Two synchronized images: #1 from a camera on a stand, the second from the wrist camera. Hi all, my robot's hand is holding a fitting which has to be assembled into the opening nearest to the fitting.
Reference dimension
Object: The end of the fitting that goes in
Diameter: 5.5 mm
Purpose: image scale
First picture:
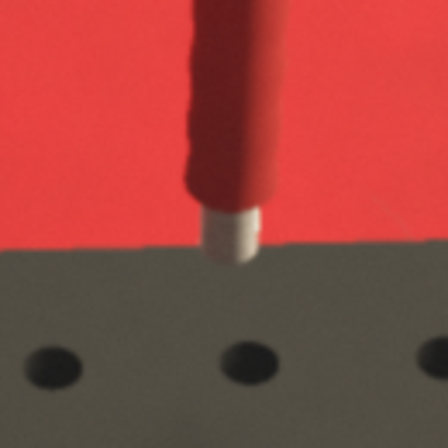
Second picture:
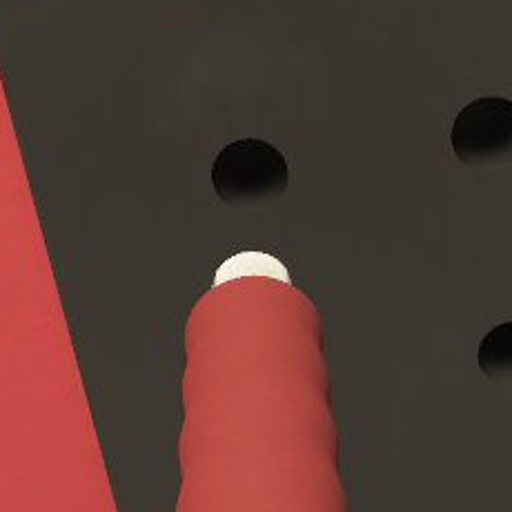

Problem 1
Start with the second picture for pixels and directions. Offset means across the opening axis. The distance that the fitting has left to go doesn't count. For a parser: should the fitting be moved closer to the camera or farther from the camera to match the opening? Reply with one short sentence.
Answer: It should be moved closer to the camera.

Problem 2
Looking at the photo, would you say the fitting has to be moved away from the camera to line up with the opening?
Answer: No

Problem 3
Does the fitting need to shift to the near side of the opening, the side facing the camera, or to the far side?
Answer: near
